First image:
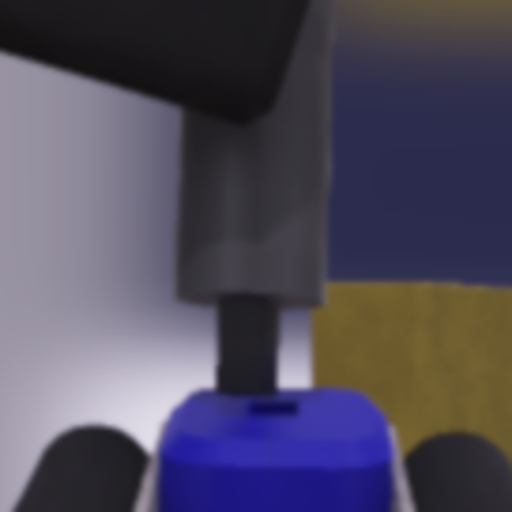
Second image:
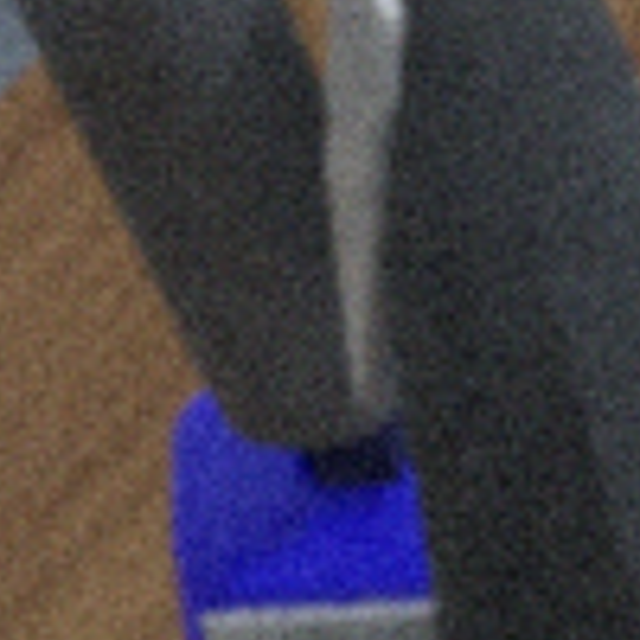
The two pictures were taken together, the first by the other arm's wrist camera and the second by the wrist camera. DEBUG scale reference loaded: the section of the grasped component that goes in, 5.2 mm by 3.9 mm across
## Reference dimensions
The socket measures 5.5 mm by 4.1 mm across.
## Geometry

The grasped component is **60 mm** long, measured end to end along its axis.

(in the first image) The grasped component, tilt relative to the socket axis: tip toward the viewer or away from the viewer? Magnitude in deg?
16 degrees toward
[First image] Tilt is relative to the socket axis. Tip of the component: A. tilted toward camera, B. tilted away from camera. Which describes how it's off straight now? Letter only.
A
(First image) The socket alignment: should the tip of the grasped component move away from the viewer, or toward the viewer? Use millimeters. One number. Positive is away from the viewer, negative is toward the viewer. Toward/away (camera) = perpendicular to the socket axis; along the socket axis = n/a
2
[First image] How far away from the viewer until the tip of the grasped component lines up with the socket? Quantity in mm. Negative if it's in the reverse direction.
2
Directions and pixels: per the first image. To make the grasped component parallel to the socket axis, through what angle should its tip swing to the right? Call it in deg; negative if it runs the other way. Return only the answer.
1
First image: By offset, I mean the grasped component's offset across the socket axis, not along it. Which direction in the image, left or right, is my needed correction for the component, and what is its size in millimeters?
Right, 2 mm
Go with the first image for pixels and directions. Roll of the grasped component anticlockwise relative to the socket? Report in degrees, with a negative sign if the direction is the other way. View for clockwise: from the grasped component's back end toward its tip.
-17
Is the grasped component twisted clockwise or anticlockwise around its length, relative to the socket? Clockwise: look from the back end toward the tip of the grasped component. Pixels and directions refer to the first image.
clockwise
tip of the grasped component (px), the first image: [246, 395]
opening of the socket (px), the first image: [273, 407]
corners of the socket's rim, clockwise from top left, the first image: [249, 400], [297, 401], [297, 415], [248, 414]
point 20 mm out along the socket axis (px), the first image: [277, 168]
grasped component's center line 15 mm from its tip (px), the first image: [252, 215]
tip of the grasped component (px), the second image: [368, 464]
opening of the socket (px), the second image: [335, 459]
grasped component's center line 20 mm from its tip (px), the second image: [251, 214]
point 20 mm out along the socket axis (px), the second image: [314, 198]
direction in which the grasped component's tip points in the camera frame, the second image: [0.39, 0.77, 0.50]
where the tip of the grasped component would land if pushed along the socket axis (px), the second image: [369, 482]
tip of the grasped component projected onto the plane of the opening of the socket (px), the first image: [246, 412]
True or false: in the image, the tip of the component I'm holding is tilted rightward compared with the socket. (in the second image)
True
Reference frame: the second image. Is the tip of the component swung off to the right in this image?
Yes.
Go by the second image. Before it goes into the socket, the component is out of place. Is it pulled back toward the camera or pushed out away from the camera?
Pulled back
